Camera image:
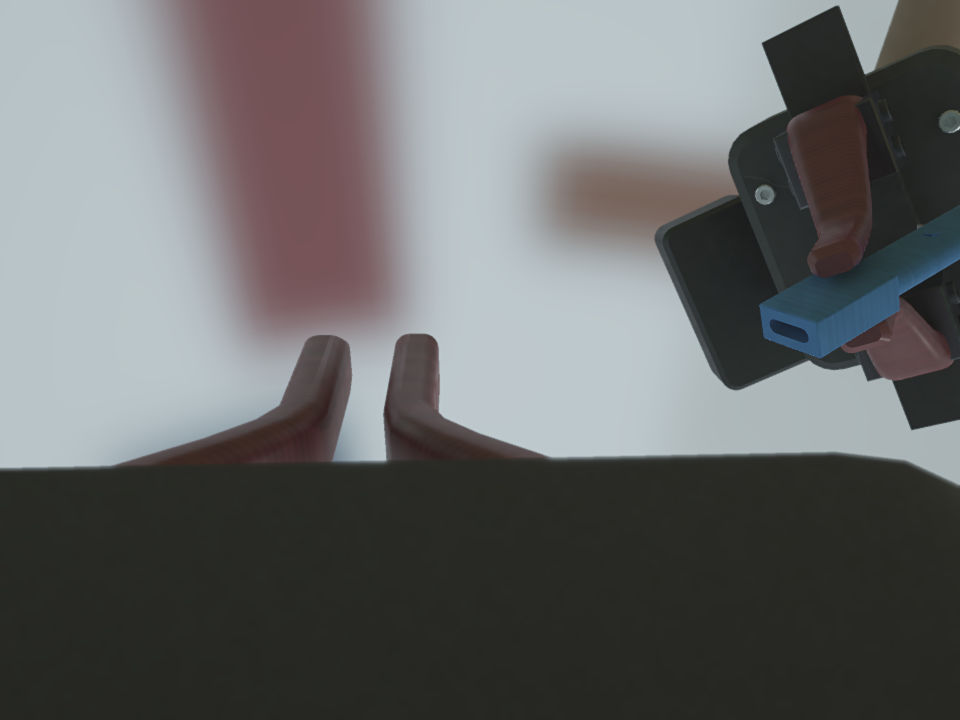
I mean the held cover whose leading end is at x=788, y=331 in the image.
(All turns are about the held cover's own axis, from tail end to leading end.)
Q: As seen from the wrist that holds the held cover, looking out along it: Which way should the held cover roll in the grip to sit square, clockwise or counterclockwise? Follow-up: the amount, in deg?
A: Clockwise, 20°
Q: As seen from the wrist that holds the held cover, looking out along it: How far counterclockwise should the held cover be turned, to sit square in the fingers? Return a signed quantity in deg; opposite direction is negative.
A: -20
